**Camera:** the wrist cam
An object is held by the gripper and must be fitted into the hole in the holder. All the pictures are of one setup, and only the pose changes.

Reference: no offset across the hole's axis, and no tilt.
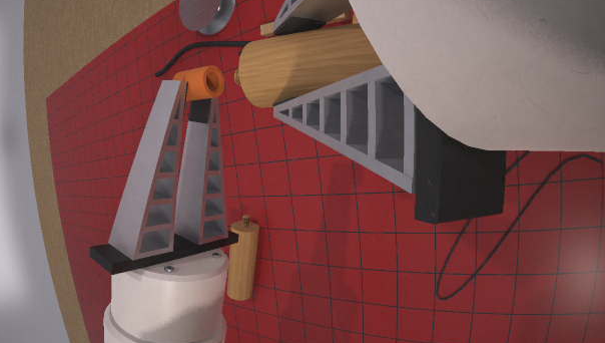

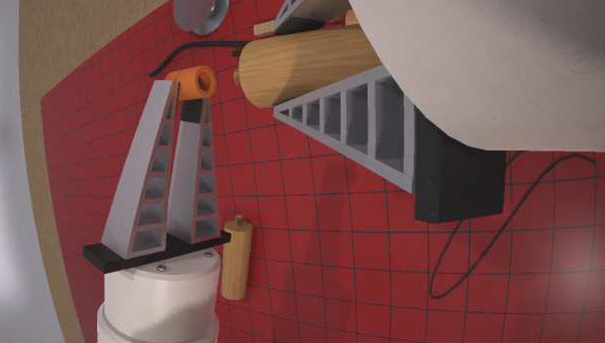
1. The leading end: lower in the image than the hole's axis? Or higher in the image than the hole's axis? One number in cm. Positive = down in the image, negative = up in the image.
0.04
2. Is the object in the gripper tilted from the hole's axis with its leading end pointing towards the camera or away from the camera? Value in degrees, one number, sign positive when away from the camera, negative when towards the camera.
0
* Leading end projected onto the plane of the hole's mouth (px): (208, 81)
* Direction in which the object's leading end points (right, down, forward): [-0.77, -0.03, 0.63]

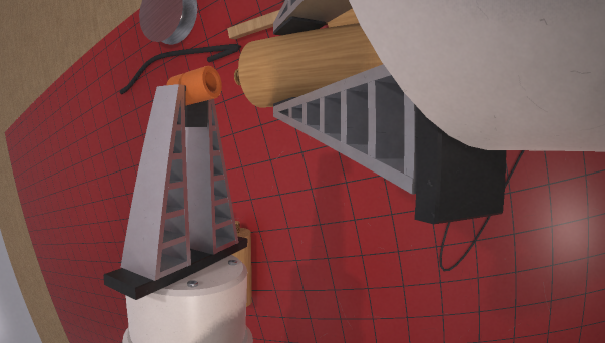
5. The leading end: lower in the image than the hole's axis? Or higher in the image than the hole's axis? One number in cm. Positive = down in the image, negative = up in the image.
0.11
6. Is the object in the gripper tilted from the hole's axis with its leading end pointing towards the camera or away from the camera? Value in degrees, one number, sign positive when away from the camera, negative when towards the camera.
9
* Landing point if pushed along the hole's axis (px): (216, 83)
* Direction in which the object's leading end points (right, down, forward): [-0.76, -0.03, 0.64]

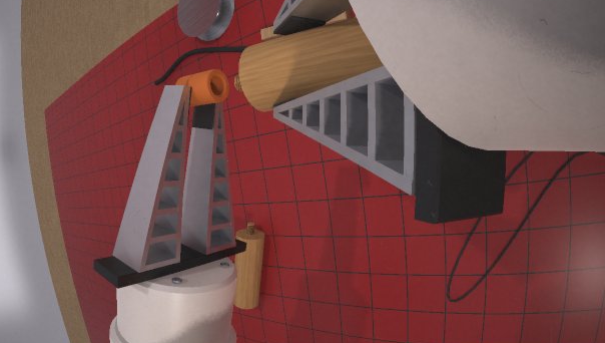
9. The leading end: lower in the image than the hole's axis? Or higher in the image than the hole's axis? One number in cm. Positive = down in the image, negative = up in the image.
0.08
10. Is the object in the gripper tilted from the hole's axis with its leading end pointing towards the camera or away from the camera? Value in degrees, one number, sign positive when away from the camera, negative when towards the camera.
-1
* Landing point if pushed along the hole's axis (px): (221, 86)
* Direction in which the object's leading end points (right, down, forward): [-0.76, 0.06, 0.64]

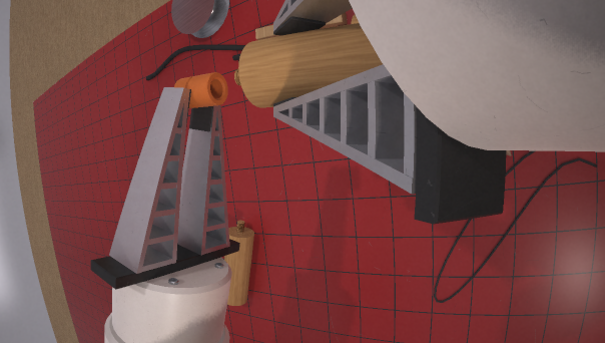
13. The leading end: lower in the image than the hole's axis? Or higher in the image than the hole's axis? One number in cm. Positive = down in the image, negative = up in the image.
-0.38
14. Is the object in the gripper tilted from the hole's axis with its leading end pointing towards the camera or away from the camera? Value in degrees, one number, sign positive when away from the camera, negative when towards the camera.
2
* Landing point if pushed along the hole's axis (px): (219, 80)
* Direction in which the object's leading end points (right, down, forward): [-0.76, -0.03, 0.64]

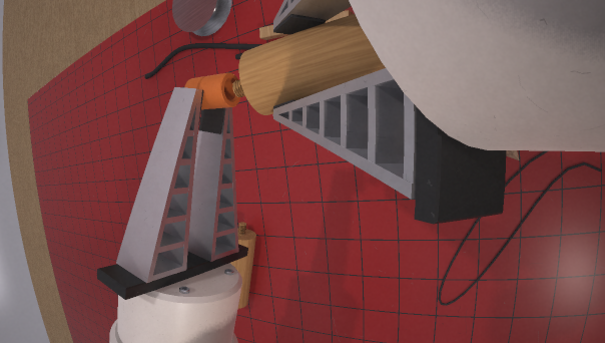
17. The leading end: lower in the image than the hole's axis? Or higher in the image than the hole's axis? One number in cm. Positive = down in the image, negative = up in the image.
0.01
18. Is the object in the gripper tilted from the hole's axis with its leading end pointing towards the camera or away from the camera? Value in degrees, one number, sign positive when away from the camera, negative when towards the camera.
-2
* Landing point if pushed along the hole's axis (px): (232, 89)
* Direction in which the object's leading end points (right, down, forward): [-0.79, 0.15, 0.59]
